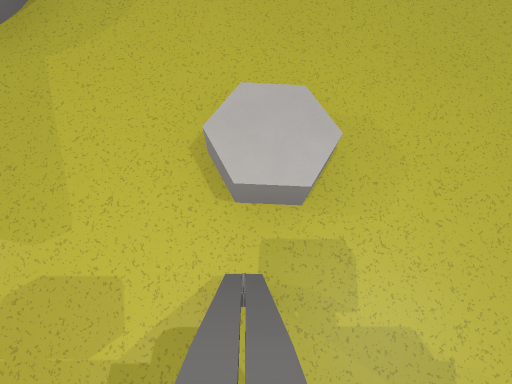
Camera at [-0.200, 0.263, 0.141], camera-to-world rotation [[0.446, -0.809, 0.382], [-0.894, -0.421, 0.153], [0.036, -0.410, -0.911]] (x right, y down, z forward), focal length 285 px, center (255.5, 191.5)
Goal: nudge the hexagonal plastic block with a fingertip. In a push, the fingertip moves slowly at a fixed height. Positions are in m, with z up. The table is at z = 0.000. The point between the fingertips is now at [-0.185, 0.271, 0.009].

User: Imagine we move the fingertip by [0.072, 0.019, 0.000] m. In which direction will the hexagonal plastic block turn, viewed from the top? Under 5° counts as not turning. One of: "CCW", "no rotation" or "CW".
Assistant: no rotation
